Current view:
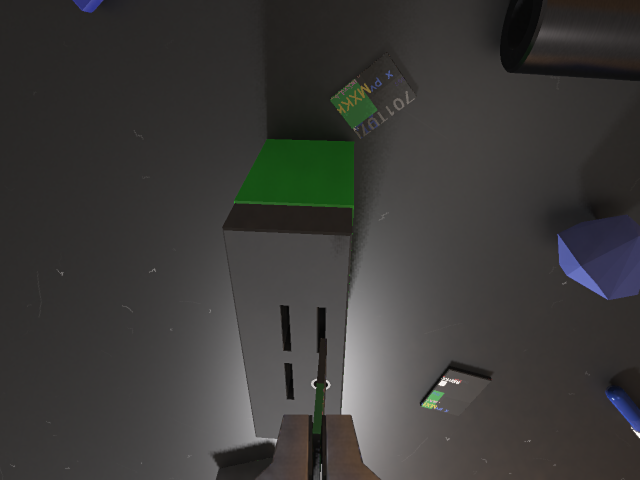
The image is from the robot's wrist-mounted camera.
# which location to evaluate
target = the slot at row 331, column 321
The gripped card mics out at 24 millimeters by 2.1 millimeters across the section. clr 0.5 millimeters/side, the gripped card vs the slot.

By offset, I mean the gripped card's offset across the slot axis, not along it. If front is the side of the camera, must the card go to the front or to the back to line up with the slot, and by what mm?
To the back, 6 mm.
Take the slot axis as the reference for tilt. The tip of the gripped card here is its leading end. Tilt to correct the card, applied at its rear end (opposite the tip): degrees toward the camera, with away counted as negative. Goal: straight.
-2°
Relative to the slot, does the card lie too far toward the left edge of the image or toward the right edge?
It lies too far toward the right edge.
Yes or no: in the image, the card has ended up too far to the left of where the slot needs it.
No
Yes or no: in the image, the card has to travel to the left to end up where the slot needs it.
Yes
